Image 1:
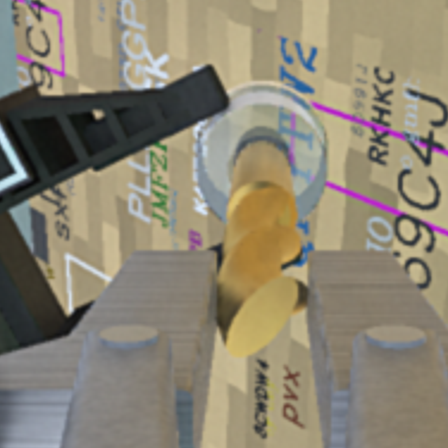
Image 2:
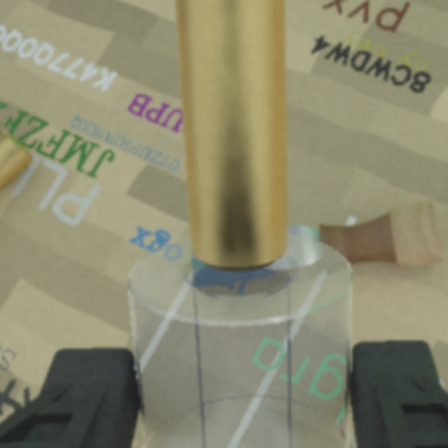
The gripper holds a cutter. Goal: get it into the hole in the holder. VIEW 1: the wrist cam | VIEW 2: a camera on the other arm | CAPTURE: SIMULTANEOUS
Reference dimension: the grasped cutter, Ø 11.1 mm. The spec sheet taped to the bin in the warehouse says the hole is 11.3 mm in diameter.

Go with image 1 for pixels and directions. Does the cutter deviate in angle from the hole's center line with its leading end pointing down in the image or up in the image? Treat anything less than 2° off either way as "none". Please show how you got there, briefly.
Leading end at [262, 171]
50 mm back along its center line: [262, 223]
If it were straight, that would be at [262, 223]
The difference has a component of 0.0 px up in the image
At about 6.48 px/mm, that's 0.0 / 6.48 = 0.0 mm
Its tail end leans asin(0.0 / 50) = 0° that way
=> none
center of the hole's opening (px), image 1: [262, 170]
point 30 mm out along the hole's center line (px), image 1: [262, 197]
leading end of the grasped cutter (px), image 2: [240, 255]
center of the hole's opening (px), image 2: [240, 269]
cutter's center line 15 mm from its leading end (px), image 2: [235, 127]
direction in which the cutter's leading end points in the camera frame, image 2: [0.00, 0.91, 0.41]
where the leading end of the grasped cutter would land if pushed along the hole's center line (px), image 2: [240, 269]
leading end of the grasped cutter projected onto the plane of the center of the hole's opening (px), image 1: [262, 170]
